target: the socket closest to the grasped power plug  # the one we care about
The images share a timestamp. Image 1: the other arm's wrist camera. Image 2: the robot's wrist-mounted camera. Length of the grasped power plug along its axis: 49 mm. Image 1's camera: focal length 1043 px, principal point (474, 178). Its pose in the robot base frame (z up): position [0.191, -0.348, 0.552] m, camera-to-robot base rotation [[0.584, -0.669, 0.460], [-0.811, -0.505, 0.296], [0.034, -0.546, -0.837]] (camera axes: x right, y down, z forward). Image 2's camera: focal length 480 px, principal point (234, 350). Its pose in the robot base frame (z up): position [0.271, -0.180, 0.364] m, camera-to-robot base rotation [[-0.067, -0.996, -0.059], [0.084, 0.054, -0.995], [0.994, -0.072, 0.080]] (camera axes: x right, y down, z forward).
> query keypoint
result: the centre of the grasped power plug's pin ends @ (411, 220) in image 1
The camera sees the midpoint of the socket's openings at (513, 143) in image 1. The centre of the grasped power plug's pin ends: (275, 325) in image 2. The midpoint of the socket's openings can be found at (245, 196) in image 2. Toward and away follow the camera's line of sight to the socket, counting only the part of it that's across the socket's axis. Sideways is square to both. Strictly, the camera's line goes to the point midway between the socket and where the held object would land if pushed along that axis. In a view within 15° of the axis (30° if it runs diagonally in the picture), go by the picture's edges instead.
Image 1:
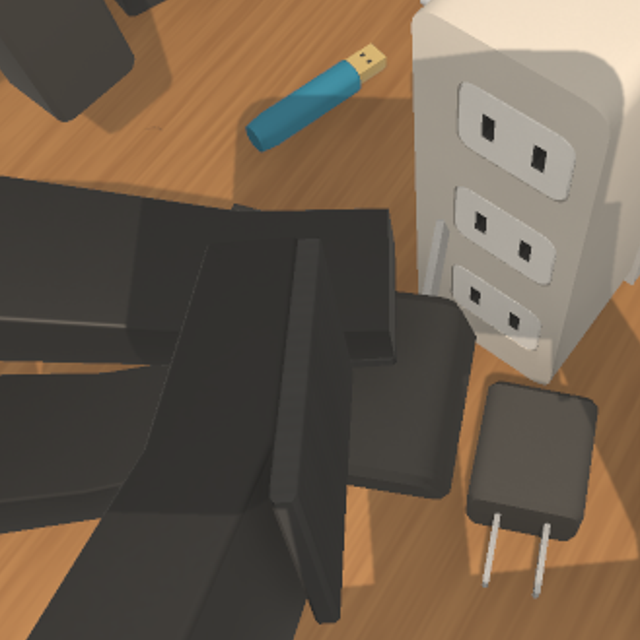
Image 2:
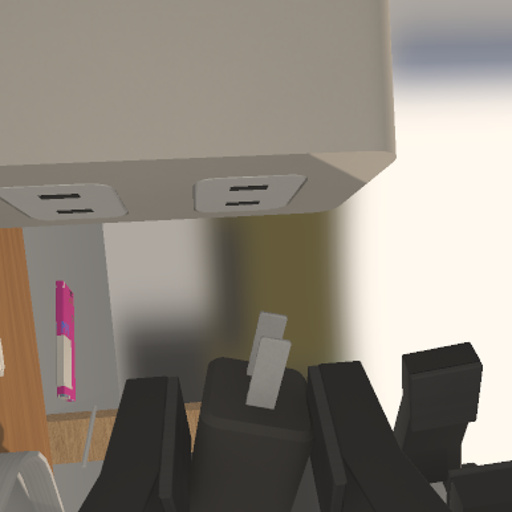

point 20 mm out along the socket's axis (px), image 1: (455, 210)

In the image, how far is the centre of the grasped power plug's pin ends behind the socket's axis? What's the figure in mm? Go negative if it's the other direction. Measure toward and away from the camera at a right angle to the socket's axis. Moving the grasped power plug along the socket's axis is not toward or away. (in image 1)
-2.5

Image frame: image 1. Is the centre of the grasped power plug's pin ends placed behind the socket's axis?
no
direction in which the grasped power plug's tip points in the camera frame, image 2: [0.18, -0.87, -0.47]

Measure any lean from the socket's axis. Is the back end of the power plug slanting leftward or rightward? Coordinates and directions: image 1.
It slants rightward.

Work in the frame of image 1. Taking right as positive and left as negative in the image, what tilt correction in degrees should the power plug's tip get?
29°
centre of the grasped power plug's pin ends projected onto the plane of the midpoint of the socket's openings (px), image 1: (498, 122)

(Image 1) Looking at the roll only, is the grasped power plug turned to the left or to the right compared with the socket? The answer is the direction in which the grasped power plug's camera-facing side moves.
left
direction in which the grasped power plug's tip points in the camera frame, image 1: [0.17, -0.92, 0.36]
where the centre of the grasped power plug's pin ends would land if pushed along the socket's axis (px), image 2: (266, 190)

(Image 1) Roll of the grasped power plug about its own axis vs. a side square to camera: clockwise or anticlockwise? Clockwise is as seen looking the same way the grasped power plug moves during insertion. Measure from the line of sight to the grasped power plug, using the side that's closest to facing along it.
anticlockwise
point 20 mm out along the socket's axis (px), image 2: (251, 286)
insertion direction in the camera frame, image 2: [-0.07, -1.00, -0.06]
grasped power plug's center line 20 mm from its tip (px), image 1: (390, 321)
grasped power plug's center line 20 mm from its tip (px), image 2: (256, 400)

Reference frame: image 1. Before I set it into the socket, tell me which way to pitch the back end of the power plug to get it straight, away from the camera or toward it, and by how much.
Toward the camera by 3°

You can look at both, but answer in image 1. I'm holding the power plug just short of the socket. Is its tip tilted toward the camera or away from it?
Toward the camera.

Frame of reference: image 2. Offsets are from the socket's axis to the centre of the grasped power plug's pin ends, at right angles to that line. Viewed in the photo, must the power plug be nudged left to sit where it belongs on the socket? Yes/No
Yes

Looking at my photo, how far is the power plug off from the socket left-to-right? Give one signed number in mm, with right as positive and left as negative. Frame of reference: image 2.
+4.6 mm
